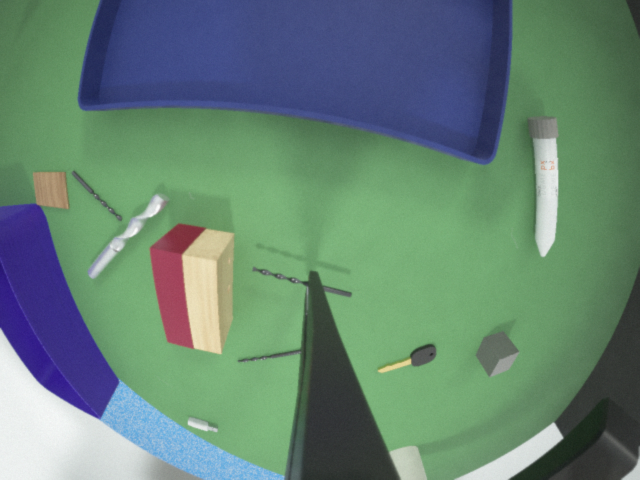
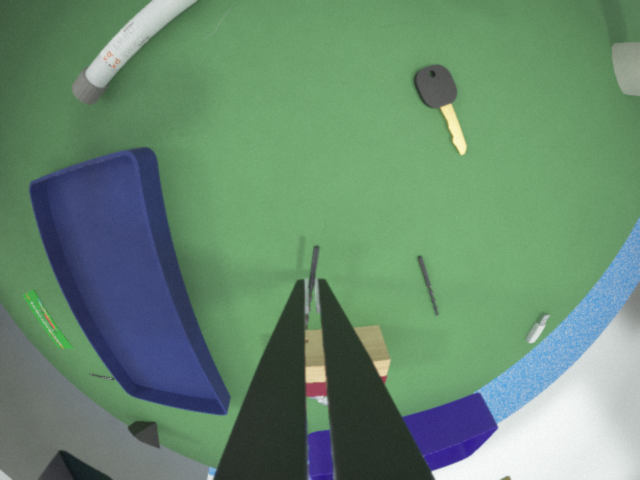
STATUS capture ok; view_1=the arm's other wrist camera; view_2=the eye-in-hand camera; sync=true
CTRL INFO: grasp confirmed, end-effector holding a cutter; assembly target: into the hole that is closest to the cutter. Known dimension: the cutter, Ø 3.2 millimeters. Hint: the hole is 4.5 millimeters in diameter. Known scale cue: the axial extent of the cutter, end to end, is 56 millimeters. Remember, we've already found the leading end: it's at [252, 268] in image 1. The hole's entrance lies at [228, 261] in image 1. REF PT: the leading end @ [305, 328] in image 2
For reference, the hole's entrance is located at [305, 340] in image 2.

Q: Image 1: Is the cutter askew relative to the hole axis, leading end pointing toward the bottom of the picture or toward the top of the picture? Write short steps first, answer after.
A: Leading end at [252, 268]
50 mm back along its center line: [340, 292]
If it were straight, that would be at [345, 281]
The difference has a component of 11.5 px toward the bottom of the picture
At about 1.81 px/mm, that's 11.5 / 1.81 = 6.4 mm
Its rear end leans asin(6.4 / 50) = 7° that way, so its leading end points toward the top of the picture
Final answer: up

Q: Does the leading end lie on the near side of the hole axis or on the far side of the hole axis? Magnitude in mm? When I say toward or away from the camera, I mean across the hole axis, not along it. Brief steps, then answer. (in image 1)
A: Image 1: leading end at [252, 268], hole at [228, 261]
Image 2: leading end at [305, 328], hole at [305, 340]
Let g be the gap along the axis, d the offset away from image 1's camera, and s the offset downward in image 1
s ≈ 1.6 mm
In image 1 it looks 13.1 mm out along the axis: 0.98 g + 0.22 d = 13.1
In image 2 it looks 0.1 mm across the axis (right is positive): 0.56 d + 0.83 s = 0.1
Solving: g = 13.9 mm, d = -2.2 mm
Final answer: near side, 2.2 mm
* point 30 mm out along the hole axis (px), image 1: [283, 270]
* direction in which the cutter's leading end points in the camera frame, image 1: [-0.94, -0.29, -0.17]
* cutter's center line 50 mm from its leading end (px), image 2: [315, 257]
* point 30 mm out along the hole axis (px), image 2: [303, 305]
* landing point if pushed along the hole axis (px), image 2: [306, 343]
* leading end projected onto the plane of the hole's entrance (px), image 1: [227, 264]

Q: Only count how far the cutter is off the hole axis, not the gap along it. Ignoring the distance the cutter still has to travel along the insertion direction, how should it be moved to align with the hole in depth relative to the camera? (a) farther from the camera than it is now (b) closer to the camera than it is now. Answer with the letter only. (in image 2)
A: a

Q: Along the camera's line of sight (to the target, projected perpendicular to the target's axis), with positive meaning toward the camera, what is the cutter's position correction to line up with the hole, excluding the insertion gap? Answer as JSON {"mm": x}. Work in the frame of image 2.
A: {"mm": -2.7}
